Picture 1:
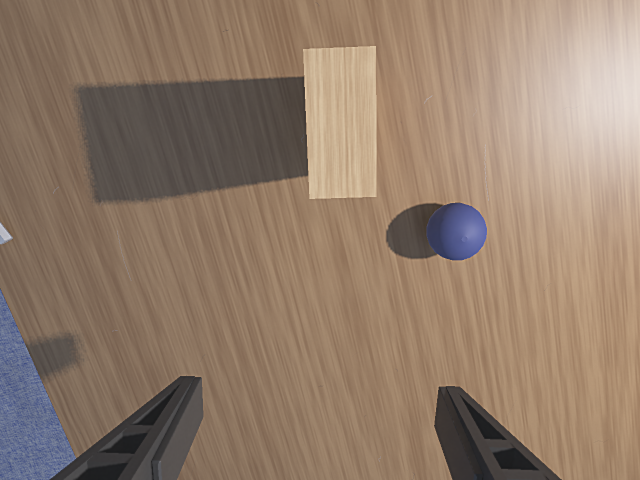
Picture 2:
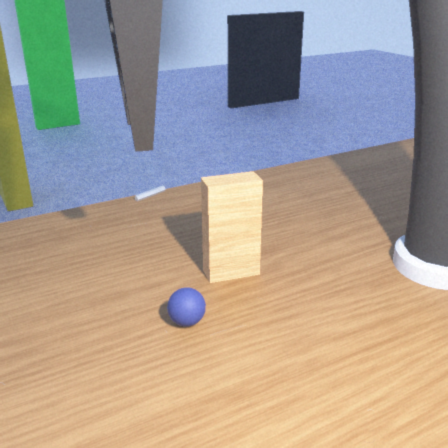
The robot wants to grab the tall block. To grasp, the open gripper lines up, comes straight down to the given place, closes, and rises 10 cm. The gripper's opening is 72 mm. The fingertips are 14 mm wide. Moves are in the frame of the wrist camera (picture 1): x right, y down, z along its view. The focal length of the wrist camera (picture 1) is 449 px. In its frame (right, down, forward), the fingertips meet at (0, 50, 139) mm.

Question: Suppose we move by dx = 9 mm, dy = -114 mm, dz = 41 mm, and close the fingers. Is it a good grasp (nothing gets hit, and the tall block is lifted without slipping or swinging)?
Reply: Yes

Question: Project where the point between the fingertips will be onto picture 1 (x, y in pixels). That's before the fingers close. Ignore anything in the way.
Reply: (341, 79)

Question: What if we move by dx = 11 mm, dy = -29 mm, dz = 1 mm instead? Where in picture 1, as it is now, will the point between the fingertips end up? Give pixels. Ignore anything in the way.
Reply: (355, 307)

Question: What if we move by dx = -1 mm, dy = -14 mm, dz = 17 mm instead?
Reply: (315, 344)

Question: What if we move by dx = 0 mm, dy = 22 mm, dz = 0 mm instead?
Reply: (319, 471)

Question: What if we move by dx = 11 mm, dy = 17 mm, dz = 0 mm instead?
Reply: (353, 457)

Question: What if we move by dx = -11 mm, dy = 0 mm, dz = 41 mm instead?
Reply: (291, 364)

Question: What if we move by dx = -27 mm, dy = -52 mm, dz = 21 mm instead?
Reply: (243, 232)

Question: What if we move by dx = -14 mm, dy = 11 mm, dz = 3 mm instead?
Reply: (276, 431)

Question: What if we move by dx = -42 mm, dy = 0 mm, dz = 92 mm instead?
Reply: (237, 336)
